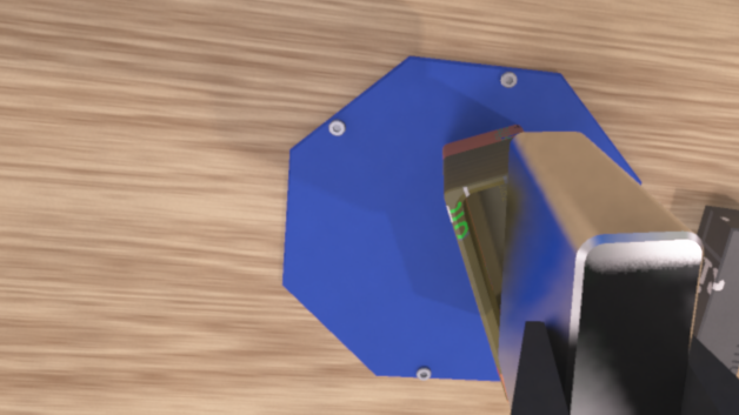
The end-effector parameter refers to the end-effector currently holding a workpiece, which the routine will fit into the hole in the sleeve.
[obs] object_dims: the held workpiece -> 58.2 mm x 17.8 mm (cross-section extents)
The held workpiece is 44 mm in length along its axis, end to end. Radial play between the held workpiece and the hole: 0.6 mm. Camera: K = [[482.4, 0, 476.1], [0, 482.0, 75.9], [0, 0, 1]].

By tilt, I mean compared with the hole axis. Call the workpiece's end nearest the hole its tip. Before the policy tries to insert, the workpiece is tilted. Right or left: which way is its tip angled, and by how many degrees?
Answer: Left, 3.3 degrees

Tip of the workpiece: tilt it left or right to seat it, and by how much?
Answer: Right by 3.3°

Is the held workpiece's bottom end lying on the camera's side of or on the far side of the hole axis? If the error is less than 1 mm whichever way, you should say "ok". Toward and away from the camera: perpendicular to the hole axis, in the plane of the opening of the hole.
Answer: Camera's side

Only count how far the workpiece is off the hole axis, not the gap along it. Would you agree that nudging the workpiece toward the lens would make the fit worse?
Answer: Yes

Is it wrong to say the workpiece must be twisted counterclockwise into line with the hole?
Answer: No

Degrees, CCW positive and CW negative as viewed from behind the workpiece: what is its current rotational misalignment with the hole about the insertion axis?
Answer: -17.3°

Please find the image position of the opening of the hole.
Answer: (525, 292)

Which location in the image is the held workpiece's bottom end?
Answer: (541, 252)

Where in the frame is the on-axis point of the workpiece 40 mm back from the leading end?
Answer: (612, 401)

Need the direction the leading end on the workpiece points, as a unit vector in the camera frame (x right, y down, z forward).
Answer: [-0.13, -0.20, 0.97]

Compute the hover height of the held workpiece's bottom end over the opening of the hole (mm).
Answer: 10.4 mm

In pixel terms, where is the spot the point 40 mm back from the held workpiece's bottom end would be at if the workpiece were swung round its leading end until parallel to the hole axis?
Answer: (597, 405)

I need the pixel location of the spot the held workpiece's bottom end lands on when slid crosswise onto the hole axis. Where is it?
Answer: (532, 320)

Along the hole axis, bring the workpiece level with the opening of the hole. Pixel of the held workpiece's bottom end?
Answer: (532, 229)

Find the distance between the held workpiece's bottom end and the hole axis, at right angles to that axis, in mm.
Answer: 17.8 mm
